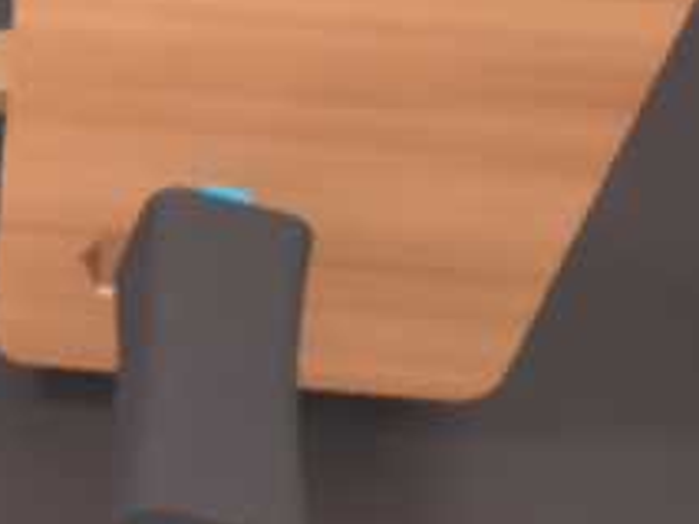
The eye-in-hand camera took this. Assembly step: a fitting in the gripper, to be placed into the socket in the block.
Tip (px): (212, 217)
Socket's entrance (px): (128, 264)
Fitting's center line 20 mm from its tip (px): (206, 346)
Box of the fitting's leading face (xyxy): [171, 184, 254, 247]
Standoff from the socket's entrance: 1 mm
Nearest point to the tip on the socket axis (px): (127, 273)
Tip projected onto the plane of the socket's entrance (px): (212, 208)
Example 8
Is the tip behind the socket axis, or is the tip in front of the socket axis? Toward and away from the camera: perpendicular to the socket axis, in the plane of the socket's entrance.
In front
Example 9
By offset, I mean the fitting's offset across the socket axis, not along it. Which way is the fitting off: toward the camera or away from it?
Toward the camera, 9 mm.
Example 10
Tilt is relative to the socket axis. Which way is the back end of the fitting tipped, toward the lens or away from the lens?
Toward the lens
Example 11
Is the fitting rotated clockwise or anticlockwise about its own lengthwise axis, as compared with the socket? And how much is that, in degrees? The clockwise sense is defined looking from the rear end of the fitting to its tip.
11° clockwise
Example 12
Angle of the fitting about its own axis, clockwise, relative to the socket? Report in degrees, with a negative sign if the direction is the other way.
11
